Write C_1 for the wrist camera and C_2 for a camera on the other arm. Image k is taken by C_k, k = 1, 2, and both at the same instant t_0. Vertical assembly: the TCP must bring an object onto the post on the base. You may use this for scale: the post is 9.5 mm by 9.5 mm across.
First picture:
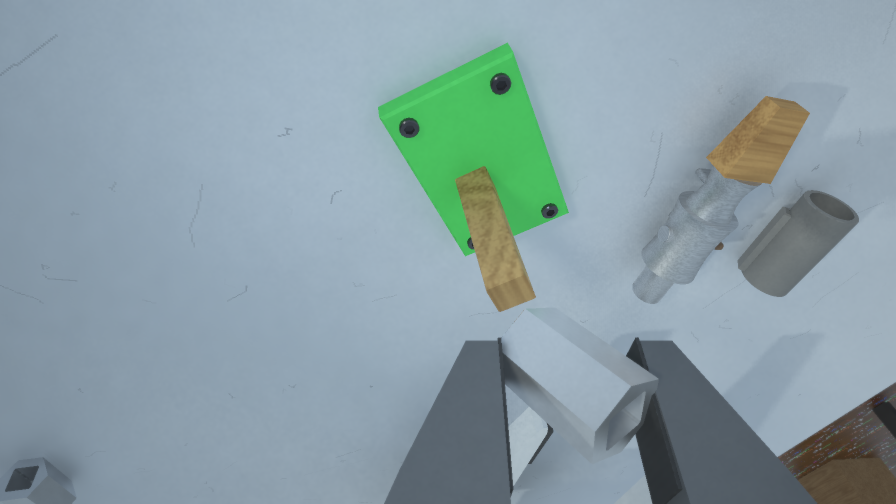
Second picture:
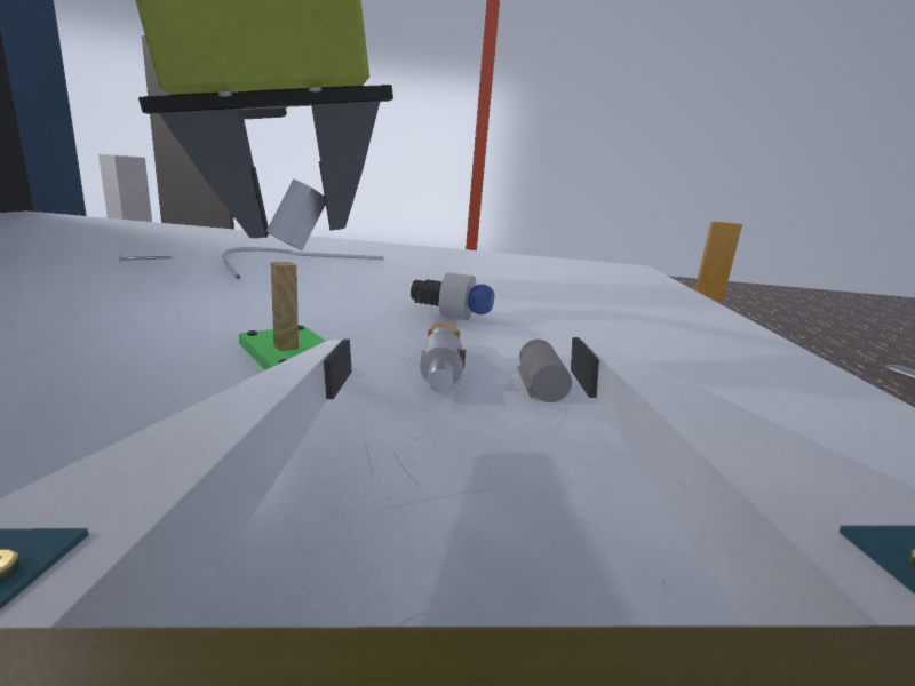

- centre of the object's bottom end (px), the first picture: [525, 341]
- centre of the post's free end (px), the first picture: [511, 294]
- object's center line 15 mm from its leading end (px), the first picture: [577, 382]
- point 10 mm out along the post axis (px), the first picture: [523, 329]
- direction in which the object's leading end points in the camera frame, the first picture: [-0.58, -0.42, 0.70]
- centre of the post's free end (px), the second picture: [283, 263]
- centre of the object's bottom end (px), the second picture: [284, 241]
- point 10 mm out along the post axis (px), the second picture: [283, 242]
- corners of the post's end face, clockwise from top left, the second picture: [270, 262], [289, 261], [297, 265], [277, 265]
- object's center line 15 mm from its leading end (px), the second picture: [298, 212]
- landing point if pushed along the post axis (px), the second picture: [284, 265]
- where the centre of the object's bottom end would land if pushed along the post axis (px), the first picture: [513, 303]
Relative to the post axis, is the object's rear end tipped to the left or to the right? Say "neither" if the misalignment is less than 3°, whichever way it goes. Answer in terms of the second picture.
right
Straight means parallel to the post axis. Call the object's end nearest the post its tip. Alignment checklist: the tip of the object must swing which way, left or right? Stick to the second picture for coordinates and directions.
right
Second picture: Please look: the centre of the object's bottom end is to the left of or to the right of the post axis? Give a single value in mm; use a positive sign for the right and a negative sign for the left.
0.4
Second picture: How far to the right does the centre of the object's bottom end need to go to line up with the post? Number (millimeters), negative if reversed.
-0.4
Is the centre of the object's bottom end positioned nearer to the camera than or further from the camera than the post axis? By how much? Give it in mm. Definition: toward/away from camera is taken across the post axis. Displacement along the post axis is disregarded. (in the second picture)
3.5 mm nearer
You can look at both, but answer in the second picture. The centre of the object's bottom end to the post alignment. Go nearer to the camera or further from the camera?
further
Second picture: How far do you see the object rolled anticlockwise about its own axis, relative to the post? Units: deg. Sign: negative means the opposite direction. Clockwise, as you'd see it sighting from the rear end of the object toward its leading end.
-20.8
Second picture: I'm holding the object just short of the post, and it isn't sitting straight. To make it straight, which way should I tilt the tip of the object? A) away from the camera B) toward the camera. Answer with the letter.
A
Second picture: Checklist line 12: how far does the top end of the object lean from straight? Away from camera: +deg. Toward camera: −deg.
10.2°
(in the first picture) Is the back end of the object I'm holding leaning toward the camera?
Yes.
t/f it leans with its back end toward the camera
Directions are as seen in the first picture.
true
